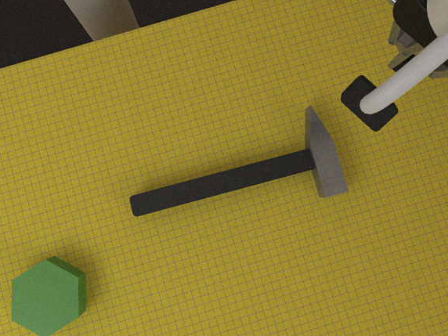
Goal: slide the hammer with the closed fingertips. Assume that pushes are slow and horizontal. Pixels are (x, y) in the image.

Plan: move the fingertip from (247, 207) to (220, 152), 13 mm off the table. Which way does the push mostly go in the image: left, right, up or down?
up

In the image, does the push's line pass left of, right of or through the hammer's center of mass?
Left of it

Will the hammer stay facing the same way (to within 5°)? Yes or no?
No
